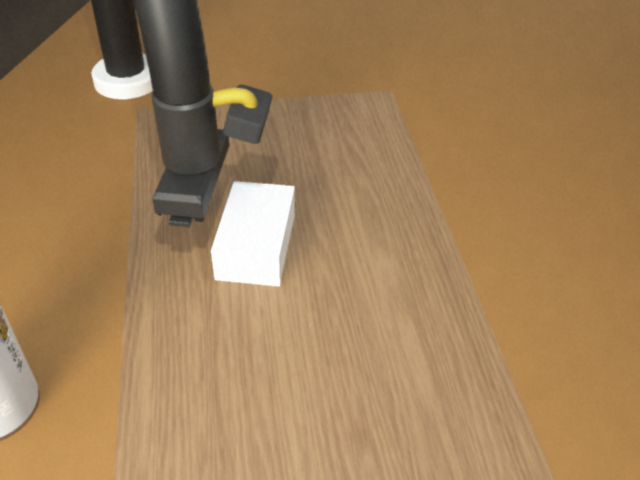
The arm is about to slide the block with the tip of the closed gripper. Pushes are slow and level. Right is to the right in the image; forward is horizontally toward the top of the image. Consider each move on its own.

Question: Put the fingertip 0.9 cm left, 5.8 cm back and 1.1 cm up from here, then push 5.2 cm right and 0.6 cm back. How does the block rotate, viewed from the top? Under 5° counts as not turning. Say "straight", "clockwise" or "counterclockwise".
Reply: counterclockwise

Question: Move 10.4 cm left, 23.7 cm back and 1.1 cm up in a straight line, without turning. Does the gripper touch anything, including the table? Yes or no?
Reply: Yes

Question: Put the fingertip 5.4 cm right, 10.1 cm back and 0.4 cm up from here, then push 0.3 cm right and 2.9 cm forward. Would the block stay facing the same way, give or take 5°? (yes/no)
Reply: yes

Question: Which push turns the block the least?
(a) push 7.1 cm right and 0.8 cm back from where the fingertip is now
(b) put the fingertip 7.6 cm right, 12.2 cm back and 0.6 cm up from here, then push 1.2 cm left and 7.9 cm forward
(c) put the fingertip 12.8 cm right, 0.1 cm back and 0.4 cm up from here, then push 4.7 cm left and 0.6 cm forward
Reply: (b)

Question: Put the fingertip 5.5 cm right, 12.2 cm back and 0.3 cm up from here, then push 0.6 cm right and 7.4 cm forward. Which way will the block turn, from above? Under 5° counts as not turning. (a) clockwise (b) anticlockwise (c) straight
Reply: c

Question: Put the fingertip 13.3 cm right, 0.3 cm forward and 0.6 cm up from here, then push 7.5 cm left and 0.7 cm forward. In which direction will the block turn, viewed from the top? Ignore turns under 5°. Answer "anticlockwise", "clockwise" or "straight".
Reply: anticlockwise
